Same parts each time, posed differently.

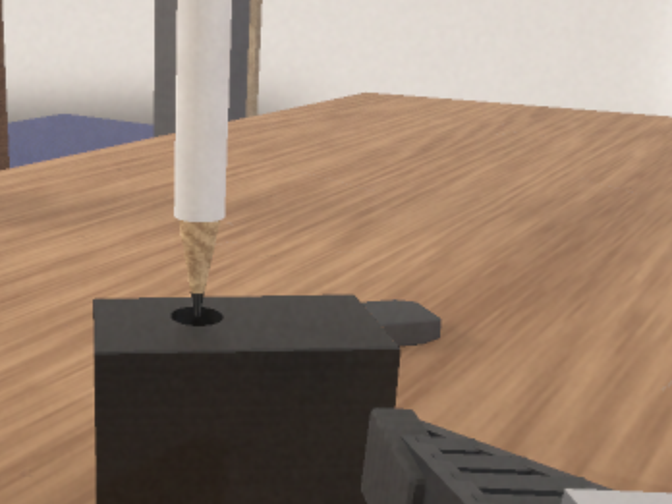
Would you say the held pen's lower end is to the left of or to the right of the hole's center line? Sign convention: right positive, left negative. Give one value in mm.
0
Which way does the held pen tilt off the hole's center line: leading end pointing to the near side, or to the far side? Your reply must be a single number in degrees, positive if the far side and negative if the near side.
0
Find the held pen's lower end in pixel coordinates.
[197, 315]
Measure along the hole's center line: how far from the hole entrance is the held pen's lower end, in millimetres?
0 mm

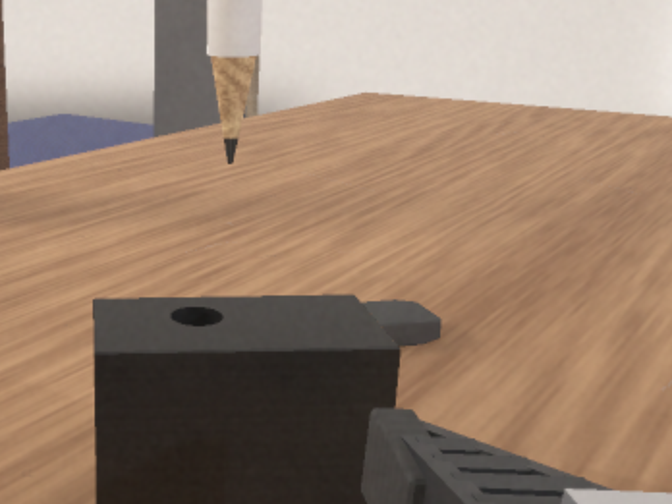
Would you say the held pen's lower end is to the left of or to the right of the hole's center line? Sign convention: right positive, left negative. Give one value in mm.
5
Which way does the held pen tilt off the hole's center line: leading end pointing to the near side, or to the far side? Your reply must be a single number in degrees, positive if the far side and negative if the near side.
2
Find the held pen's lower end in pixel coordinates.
[230, 163]
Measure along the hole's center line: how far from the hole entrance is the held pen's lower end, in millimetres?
27 mm

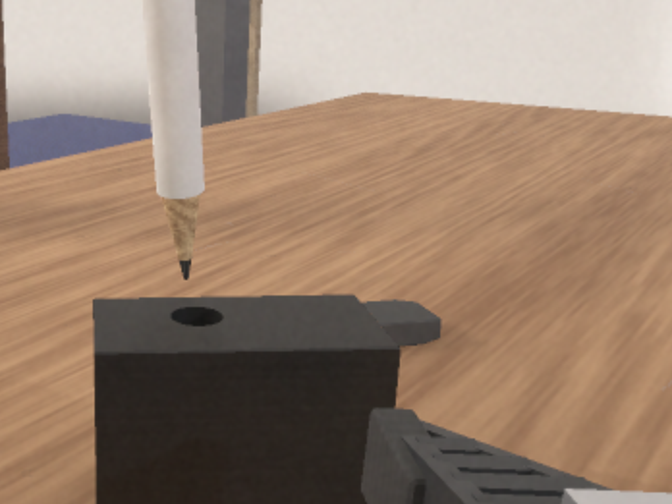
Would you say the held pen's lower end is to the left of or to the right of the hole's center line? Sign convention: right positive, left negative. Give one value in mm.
-2
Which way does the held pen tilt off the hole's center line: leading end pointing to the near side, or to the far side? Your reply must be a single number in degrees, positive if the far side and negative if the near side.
9
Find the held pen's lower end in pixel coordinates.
[186, 279]
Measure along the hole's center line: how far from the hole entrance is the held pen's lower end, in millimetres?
3 mm

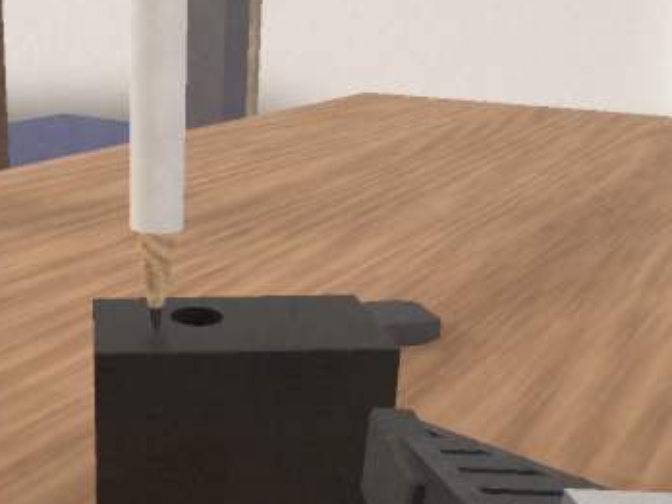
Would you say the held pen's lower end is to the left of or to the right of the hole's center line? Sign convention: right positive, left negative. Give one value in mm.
-7
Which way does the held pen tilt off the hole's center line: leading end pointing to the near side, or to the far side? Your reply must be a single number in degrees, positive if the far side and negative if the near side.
0
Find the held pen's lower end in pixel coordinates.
[155, 330]
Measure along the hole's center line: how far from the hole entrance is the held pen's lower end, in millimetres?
0 mm

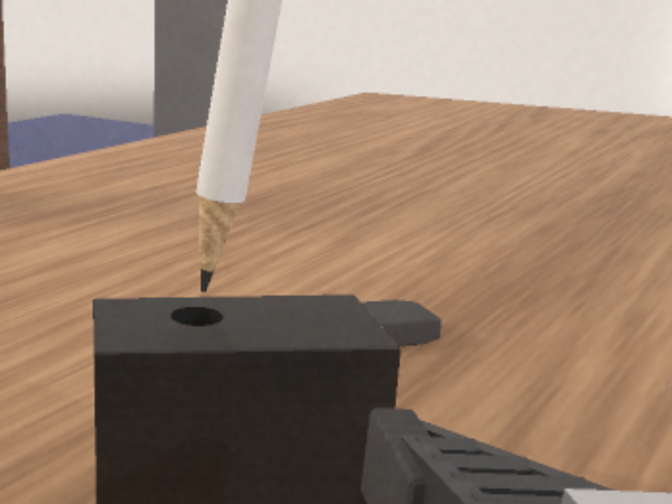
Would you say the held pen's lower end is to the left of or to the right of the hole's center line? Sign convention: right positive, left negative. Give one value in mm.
1
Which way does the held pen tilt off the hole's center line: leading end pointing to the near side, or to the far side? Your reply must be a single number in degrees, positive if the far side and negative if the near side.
1
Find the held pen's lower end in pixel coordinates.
[203, 292]
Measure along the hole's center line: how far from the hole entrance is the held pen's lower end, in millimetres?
3 mm

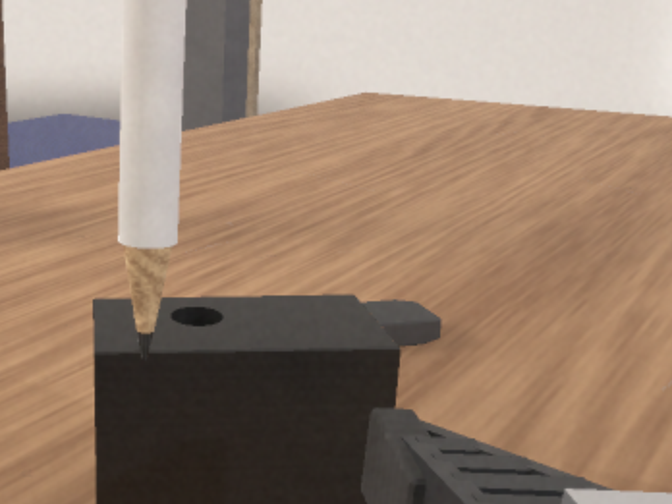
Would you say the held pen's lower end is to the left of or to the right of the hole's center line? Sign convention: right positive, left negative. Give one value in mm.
-8
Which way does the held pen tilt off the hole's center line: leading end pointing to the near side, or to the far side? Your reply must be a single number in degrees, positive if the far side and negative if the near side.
-3
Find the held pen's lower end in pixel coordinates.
[144, 358]
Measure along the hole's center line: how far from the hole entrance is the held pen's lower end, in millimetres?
2 mm

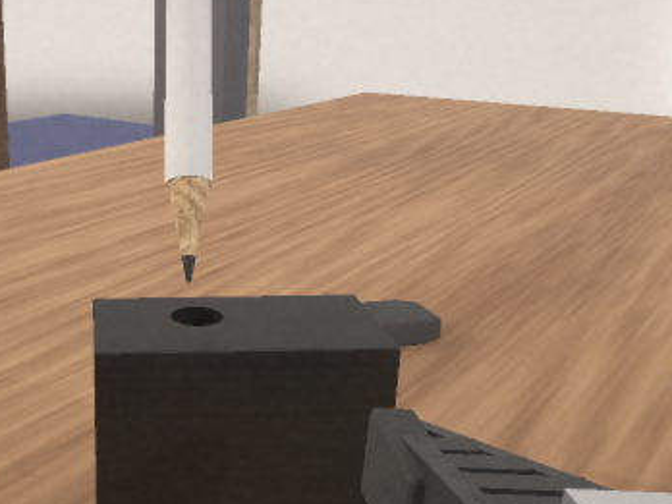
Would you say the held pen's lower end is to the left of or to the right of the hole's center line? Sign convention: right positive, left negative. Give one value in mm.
-2
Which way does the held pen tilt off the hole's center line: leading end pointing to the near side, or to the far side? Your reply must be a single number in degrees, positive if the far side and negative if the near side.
-32
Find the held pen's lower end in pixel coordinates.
[188, 282]
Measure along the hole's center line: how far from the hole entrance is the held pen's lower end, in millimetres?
6 mm
